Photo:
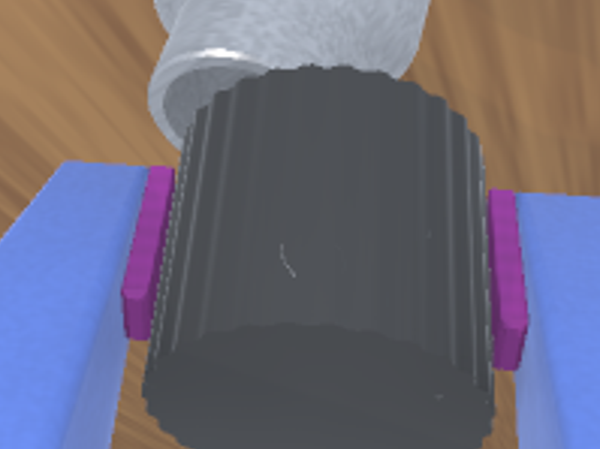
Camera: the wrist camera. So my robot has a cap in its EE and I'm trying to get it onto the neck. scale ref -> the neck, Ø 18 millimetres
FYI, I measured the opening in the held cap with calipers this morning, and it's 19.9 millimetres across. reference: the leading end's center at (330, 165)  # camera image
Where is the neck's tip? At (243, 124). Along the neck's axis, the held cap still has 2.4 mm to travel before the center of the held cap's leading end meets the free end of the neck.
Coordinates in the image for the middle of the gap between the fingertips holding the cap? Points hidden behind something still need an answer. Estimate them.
(328, 198)

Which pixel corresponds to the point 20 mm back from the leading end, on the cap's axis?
(317, 378)

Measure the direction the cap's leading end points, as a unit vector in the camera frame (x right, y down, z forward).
[0.10, -0.75, 0.65]

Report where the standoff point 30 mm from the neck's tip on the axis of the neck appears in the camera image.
(130, 438)

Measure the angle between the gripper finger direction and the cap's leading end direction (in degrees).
10.5°

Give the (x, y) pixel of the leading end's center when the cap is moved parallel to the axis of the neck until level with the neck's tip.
(337, 143)

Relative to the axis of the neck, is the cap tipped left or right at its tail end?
right

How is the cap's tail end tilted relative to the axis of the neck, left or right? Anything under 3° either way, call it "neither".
right

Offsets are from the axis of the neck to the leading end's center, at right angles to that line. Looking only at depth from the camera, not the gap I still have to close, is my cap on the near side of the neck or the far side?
It's on the near side.

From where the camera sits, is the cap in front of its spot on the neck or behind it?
in front

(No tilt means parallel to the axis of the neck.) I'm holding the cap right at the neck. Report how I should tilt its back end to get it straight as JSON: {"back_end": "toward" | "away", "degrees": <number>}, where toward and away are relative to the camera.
{"back_end": "away", "degrees": 2.8}
